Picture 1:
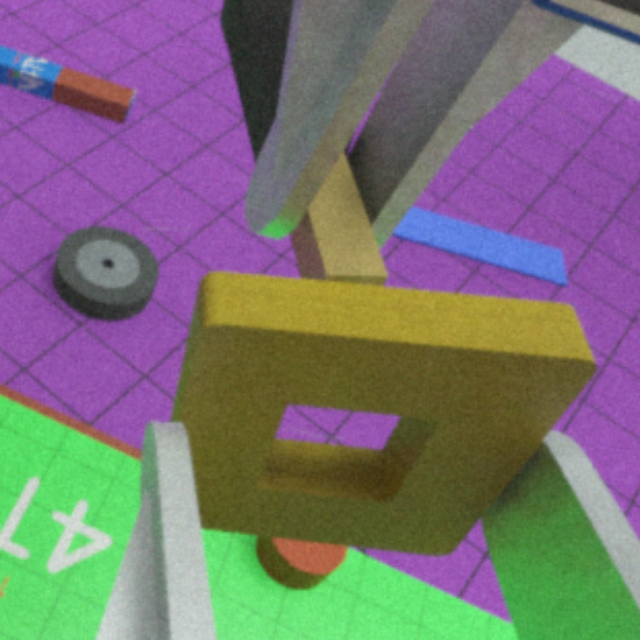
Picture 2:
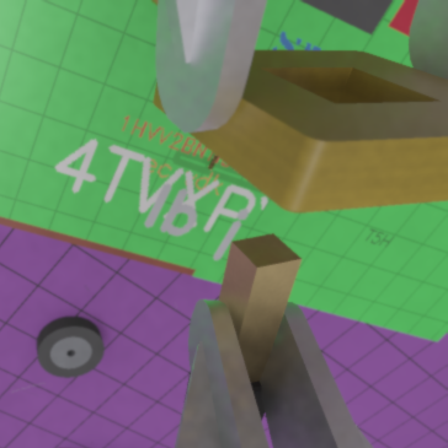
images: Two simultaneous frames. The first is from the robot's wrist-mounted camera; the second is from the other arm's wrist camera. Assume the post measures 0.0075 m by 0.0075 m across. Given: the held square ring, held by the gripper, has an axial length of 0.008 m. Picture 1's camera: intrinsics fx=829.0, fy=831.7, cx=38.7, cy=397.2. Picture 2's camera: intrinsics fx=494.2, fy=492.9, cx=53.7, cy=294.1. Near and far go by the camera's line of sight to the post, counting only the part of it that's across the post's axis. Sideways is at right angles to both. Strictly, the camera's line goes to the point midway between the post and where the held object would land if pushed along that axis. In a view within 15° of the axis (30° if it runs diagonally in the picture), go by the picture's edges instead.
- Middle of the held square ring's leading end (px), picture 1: [335, 402]
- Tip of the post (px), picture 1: [348, 297]
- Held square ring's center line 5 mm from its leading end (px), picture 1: [340, 437]
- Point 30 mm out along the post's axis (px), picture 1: [411, 503]
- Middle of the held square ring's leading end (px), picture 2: [321, 141]
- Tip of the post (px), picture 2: [265, 249]
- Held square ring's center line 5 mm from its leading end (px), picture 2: [336, 104]
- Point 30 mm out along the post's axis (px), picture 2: [324, 36]
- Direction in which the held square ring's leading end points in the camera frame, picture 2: [-0.06, 0.78, 0.62]
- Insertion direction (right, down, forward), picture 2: [0.05, 0.77, 0.64]
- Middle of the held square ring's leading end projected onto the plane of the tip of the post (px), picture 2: [290, 242]
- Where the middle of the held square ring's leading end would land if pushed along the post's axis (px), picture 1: [309, 300]
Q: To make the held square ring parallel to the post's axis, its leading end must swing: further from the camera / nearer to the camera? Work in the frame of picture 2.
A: Further
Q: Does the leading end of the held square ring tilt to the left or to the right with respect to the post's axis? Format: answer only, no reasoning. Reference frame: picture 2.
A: Left
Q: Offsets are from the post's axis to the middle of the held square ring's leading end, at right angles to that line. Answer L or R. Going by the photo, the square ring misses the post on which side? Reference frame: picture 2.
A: R
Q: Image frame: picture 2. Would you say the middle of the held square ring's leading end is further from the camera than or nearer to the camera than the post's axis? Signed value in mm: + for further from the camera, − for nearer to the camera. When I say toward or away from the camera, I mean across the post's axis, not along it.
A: +4
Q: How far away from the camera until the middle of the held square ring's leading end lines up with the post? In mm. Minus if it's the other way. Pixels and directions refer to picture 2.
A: -4
